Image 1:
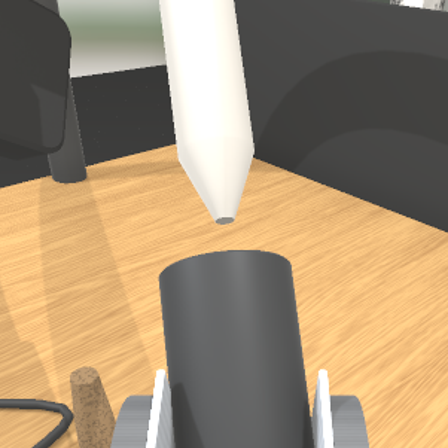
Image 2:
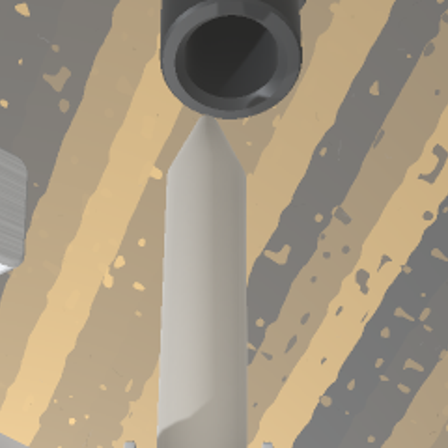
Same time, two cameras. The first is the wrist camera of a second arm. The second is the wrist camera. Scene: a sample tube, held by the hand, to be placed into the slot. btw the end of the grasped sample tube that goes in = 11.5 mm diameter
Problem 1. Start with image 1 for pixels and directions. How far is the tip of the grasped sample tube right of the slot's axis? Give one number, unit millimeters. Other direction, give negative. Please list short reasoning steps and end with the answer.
Tip at (225, 220), slot at (225, 271)
Gap along the axis ≈ 6.0 mm
Pushed straight in, it lands at (229, 260)
Its miss has a component of 5.5 px right
Scale that way ≈ 6.58 px/mm
Offset = 5.5 / 6.58 = 0.8 mm
=> +0.8
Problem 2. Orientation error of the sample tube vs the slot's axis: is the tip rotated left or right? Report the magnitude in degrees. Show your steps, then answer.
Tip at (225, 220)
30 mm back along its center line: (200, 35)
If it were straight, that would be at (203, 36)
The difference has a component of 2.8 px left
At about 6.47 px/mm, that's 2.8 / 6.47 = 0.4 mm
Its back end leans asin(0.4 / 30) = 1° that way, so its tip points right
=> Right, 1°
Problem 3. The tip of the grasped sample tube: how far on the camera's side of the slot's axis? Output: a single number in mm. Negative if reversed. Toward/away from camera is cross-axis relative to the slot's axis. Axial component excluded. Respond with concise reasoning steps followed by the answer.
Image 1: tip at (225, 220), slot at (225, 271)
Image 2: tip at (207, 122), slot at (231, 66)
Let g be the gap along the axis, d the offset away from image 1's camera, and s the offset to the right in image 1
s ≈ 0.8 mm
In image 1 it looks 7.4 mm out along the axis: 0.96 g - 0.28 d = 7.4
In image 2 it looks -3.7 mm across the axis (right is positive): 0.76 d + 0.65 s = -3.7
Solving: g = 6.1 mm, d = -5.6 mm
=> +5.6
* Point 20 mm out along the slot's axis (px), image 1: (211, 152)
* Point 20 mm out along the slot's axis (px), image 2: (233, 180)
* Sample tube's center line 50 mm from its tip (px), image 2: (202, 439)
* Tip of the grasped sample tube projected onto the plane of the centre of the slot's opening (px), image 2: (207, 90)
